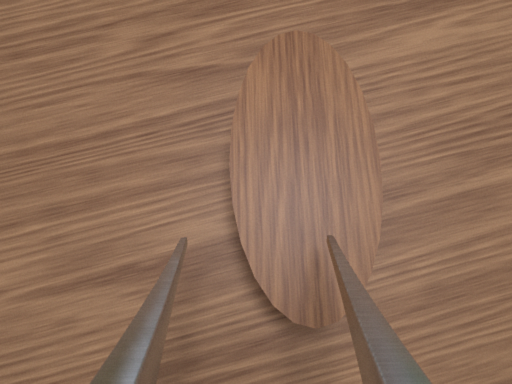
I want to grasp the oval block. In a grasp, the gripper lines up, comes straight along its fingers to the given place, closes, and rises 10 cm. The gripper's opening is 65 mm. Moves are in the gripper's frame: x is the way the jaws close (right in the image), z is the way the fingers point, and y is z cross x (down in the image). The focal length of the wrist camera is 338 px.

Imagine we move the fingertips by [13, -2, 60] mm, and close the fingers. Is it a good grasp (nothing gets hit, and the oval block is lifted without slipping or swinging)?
No

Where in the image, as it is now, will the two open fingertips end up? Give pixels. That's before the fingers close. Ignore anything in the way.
[224, 175] and [329, 174]

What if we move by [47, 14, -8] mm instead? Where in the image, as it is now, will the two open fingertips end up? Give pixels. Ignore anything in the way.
[288, 273] and [428, 271]

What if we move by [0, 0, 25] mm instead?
[195, 210] and [318, 209]

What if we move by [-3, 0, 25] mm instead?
[189, 210] and [312, 208]

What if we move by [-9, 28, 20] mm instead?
[182, 258] and [298, 256]

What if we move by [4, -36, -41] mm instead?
[163, 229] and [375, 226]

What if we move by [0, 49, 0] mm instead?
[197, 311] and [318, 310]

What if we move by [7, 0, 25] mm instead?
[208, 210] and [331, 208]

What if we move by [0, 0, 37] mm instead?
[198, 198] and [314, 197]
